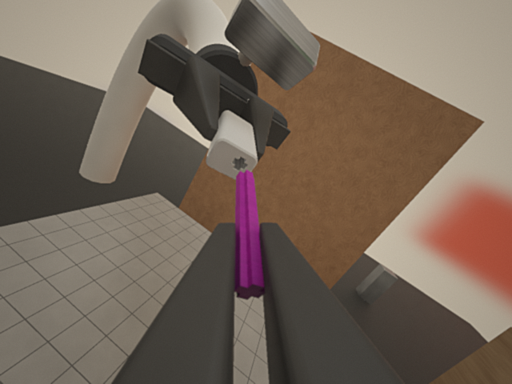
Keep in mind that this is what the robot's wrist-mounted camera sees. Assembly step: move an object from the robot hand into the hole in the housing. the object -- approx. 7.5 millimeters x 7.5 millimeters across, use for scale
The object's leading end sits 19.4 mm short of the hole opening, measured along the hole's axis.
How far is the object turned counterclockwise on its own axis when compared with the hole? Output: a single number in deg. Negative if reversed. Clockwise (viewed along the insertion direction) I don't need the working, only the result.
0.0
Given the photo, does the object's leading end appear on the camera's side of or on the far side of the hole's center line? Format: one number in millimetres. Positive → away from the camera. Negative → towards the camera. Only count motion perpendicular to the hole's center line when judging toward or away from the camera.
-4
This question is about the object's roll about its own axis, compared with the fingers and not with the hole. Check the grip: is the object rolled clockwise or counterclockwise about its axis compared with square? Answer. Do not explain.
Clockwise
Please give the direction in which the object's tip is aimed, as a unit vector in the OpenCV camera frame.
[-0.04, -0.62, 0.79]
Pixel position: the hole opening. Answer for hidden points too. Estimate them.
(239,164)
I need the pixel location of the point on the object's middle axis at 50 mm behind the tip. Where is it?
(249,284)
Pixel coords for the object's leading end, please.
(245,177)
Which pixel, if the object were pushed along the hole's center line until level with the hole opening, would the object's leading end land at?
(244,157)
